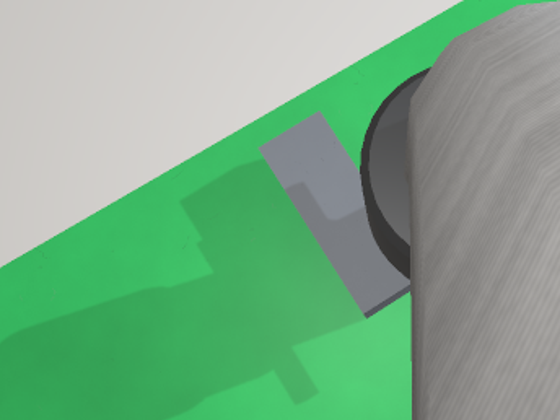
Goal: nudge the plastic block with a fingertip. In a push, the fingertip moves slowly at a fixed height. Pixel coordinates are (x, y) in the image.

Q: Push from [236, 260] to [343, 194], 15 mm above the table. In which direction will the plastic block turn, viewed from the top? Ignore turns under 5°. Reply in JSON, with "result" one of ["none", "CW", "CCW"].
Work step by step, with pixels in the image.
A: In the image, it goes mostly right.
The center of mass is at [344, 219].
The push's line passes above the center of mass.
Pushing right, above the center of mass, turns it clockwise.
Answer: {"result": "CW"}
